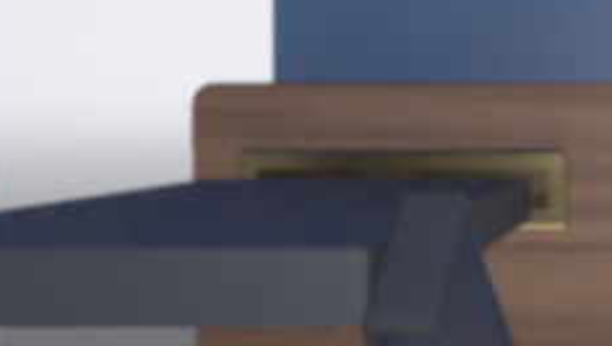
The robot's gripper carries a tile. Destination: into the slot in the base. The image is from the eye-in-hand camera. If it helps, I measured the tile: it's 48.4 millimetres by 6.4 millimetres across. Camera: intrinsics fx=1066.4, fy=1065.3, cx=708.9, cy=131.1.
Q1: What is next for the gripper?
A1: It's lined up and straight, so guide it straight in.
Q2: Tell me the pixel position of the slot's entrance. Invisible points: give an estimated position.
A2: (402, 189)
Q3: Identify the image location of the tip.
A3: (371, 198)
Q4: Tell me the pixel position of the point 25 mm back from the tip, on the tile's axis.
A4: (310, 216)
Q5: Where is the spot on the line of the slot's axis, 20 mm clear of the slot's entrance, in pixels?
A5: (363, 200)
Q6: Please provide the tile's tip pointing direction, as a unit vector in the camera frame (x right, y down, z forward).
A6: [0.00, -0.03, 1.00]
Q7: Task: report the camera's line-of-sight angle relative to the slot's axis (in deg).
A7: 17
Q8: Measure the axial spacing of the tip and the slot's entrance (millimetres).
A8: 16.0
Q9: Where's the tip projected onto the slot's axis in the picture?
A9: (372, 198)
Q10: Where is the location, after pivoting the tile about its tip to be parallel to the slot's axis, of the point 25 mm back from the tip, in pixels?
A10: (310, 216)
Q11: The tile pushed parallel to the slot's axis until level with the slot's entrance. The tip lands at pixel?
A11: (402, 189)
